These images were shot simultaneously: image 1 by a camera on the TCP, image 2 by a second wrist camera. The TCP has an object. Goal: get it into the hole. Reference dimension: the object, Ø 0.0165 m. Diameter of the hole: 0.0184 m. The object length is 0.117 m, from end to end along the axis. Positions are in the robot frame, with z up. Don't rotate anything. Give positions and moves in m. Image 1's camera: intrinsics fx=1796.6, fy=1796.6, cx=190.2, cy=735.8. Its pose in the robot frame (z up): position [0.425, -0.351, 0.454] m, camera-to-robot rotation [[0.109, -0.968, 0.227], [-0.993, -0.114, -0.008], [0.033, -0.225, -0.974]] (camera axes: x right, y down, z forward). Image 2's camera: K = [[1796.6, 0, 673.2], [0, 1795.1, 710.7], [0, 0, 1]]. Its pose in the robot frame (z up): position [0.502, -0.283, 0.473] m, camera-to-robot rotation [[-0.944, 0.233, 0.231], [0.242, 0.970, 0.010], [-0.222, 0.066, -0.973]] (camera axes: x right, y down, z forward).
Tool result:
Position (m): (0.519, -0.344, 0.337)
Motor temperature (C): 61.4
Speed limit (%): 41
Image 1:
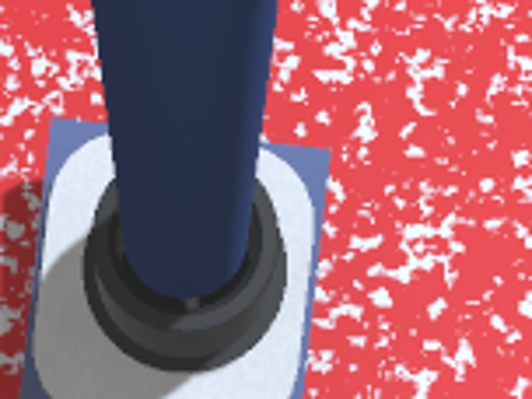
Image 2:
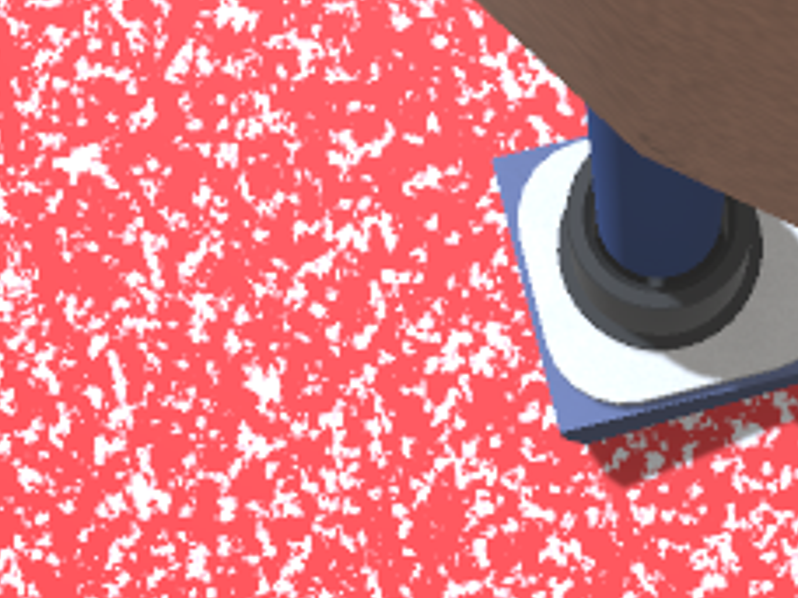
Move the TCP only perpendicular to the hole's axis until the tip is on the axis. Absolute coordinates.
(0.519, -0.344, 0.337)
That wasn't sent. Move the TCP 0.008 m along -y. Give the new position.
(0.519, -0.352, 0.337)
